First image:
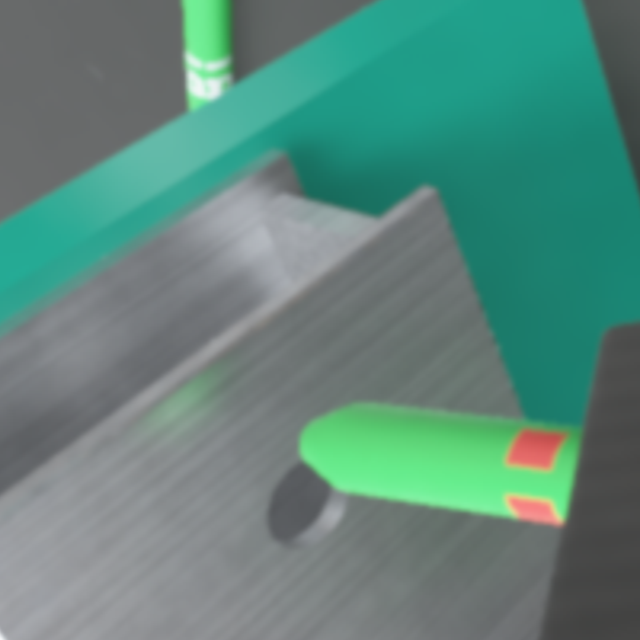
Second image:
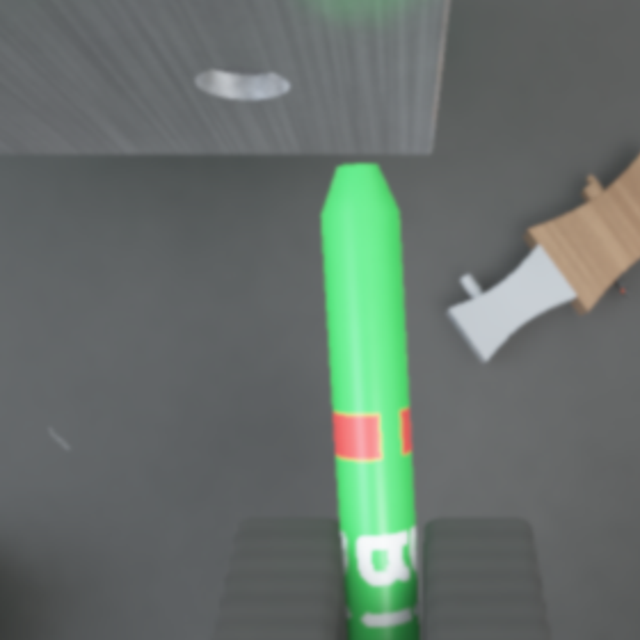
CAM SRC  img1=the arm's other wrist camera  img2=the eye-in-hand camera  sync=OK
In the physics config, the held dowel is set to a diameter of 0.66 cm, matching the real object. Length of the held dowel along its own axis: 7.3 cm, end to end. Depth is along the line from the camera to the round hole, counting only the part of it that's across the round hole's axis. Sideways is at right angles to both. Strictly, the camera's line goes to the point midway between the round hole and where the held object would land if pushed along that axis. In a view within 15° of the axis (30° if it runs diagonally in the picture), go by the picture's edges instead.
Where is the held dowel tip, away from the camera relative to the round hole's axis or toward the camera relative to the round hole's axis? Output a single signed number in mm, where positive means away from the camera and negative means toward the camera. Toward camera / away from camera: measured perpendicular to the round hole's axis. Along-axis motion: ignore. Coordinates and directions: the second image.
-1.3
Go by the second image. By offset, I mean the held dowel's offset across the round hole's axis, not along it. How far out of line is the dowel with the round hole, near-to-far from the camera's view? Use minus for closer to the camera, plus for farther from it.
-1.3 mm
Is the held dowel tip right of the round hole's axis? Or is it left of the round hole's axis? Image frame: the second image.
Right
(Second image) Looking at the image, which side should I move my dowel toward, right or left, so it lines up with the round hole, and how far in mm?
Left, 9.7 mm
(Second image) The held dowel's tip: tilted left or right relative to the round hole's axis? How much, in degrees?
Left, 4.0°
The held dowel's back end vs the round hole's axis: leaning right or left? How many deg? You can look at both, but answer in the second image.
Right, 4.0°
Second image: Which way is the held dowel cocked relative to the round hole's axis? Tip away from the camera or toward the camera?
Toward
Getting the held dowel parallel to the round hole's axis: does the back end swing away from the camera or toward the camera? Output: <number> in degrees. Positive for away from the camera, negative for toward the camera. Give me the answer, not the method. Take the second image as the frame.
-10.4
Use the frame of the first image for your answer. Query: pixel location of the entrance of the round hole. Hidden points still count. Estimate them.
(309, 502)
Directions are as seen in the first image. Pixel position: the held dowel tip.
(316, 440)
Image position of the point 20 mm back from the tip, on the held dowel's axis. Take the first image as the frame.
(525, 468)
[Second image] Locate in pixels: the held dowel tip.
(357, 166)
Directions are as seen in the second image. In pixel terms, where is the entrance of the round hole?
(242, 84)
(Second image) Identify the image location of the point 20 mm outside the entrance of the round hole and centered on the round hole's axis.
(240, 318)
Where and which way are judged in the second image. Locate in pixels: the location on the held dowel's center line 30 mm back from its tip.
(377, 512)
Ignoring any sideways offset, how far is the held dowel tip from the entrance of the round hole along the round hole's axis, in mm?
7.2 mm
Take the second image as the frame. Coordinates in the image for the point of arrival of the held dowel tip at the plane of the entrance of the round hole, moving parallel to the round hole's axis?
(357, 82)
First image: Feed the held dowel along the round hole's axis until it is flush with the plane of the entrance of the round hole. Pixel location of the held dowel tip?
(261, 417)
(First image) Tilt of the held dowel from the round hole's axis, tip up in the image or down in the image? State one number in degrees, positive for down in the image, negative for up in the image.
+10.8
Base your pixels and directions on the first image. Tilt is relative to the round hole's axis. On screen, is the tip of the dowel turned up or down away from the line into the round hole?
down
